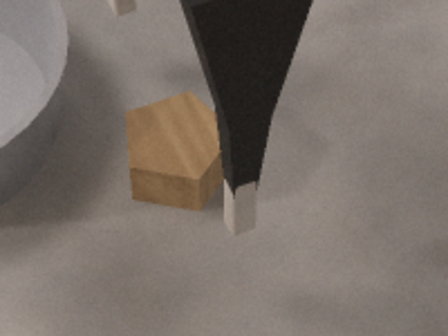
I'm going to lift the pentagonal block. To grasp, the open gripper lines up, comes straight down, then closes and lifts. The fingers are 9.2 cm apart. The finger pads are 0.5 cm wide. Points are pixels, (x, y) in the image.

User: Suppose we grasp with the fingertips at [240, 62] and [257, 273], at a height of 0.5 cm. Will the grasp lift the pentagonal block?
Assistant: No
